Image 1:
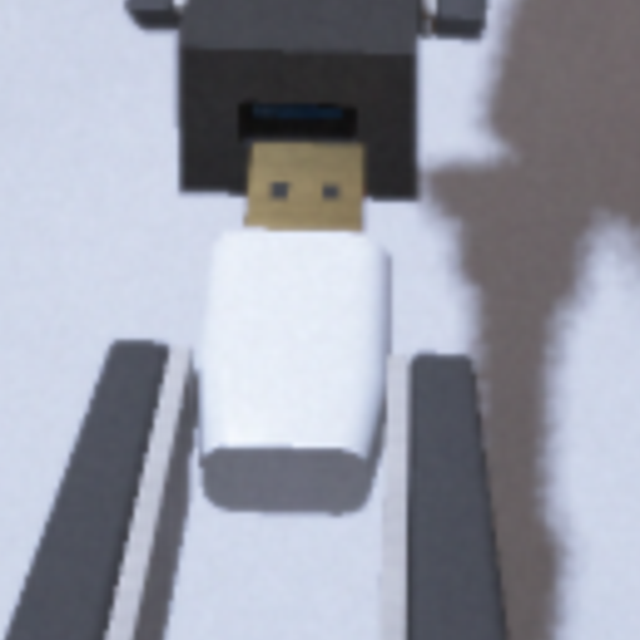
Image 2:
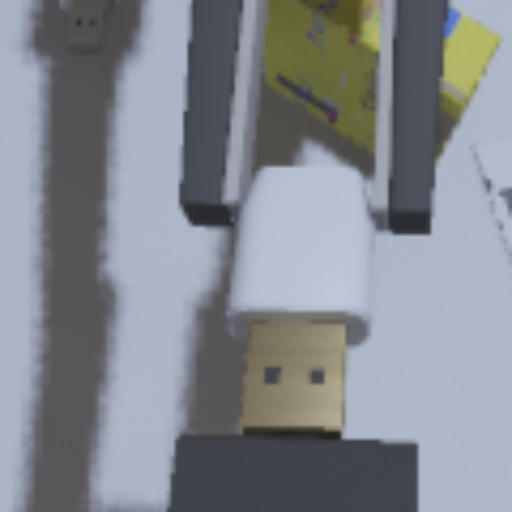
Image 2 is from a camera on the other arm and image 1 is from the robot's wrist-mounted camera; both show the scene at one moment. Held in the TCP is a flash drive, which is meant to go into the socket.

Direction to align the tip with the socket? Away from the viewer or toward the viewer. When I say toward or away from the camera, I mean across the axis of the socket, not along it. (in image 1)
toward
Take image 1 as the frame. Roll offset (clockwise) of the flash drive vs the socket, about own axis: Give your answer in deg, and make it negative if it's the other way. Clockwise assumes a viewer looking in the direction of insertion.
0
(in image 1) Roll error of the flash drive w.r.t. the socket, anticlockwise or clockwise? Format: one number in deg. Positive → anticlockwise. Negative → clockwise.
0
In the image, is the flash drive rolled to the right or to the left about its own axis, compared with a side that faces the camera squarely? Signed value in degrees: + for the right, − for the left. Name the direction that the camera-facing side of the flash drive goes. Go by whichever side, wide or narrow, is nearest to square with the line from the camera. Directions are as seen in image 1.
-4
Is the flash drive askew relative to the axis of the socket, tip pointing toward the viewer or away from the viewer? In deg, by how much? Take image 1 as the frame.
9 deg toward
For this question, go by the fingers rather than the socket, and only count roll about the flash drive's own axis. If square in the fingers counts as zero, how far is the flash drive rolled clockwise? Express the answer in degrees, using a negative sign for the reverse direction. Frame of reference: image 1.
0
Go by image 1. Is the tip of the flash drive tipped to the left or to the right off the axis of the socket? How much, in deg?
1 deg left
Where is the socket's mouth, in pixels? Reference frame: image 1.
[297, 124]
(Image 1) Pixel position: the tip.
[309, 157]
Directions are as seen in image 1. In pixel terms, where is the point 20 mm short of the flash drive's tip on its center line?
[295, 350]
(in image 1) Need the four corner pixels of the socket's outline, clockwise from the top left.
[238, 101], [356, 105], [356, 148], [238, 144]
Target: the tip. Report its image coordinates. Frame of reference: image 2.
[291, 437]
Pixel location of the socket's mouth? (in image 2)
[301, 457]
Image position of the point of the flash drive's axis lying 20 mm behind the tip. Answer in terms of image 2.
[304, 264]
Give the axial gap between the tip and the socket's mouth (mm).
2.3
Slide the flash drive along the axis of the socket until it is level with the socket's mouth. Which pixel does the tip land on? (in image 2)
[289, 461]
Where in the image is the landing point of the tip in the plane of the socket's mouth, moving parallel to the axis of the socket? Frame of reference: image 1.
[310, 141]
